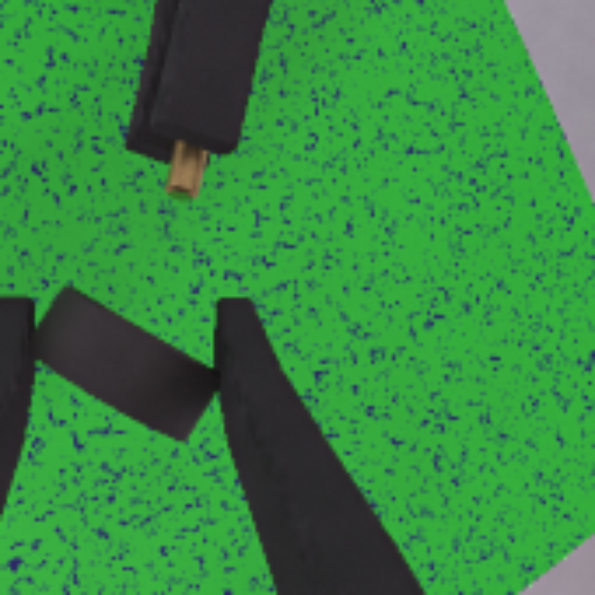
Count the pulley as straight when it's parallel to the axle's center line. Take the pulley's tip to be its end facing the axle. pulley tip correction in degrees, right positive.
-19

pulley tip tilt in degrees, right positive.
19

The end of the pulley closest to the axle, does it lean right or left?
It leans right.

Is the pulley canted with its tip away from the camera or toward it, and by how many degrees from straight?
Tip toward the camera, 11°
